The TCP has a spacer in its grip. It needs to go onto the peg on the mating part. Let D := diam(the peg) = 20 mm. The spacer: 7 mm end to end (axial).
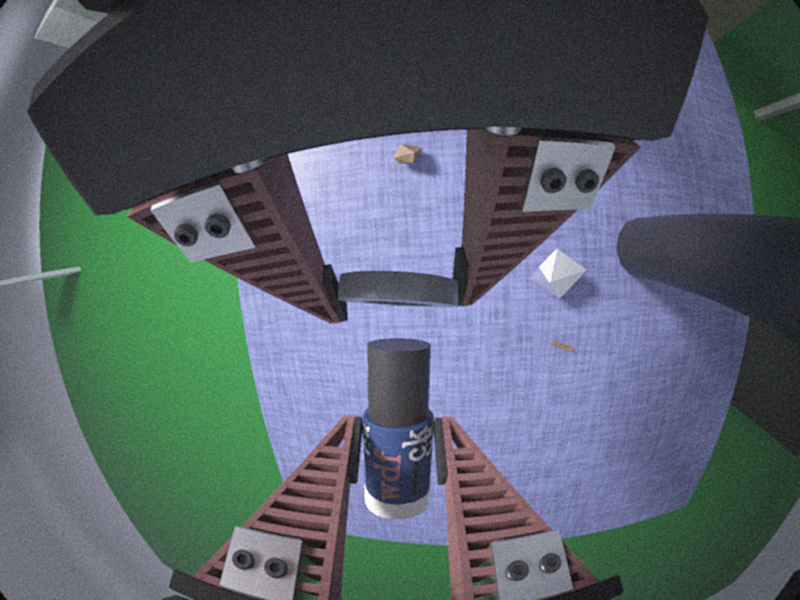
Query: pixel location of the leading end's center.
(397, 303)

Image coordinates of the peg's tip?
(399, 343)

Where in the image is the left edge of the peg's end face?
(367, 343)

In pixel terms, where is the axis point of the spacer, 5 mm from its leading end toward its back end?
(398, 286)

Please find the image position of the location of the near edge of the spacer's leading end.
(397, 300)

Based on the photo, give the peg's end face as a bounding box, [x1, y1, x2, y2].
[367, 338, 431, 351]

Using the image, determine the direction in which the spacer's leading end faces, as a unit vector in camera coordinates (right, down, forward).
[-0.06, 1.00, -0.06]

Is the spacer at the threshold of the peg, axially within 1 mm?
no

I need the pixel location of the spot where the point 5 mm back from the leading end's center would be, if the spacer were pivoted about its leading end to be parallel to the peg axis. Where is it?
(397, 286)

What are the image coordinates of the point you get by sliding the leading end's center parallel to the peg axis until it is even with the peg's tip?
(396, 347)

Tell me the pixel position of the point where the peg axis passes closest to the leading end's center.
(399, 302)

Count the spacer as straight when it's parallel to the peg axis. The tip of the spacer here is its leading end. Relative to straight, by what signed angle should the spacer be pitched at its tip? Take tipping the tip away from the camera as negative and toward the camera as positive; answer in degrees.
-7.1°

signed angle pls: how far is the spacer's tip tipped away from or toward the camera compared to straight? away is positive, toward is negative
-7.1°

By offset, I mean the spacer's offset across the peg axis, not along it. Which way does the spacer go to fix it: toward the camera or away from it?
Away from the camera, 5.7 mm.

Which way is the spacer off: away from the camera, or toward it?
toward

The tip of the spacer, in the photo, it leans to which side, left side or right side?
left

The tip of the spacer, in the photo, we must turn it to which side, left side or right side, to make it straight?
right
